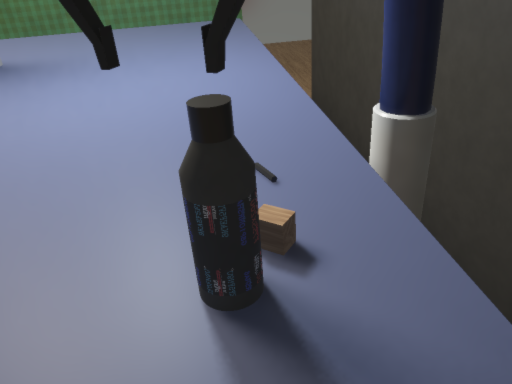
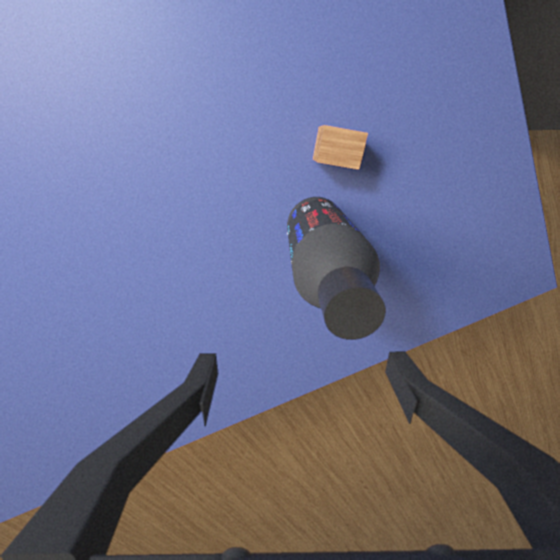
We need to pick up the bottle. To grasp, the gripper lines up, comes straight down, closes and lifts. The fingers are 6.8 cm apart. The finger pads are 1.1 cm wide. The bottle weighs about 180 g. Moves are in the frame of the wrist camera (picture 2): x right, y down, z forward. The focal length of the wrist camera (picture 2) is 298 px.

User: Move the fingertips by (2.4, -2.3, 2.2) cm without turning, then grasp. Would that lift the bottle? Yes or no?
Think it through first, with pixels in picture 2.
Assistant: Open fingertips: (277, 302) and (420, 301)
Their height above the table: 14.4 cm
Way in: clear.
The fingers overlap it by 0.8 cm from their tips.
Width at the pads: 2.7 cm
Once gripped, the pads press on it head-on.
Weight: about 180 g
Center of mass: (325, 249), 0.2 cm horizontally from the middle of where it's gripped
The pads can hold that.
Answer: Yes

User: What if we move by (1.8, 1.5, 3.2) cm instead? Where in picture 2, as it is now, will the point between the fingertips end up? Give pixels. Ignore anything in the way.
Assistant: (333, 375)

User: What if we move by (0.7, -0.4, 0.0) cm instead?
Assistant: (320, 352)

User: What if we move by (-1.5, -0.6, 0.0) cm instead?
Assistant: (265, 348)

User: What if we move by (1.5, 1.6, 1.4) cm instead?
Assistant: (332, 389)
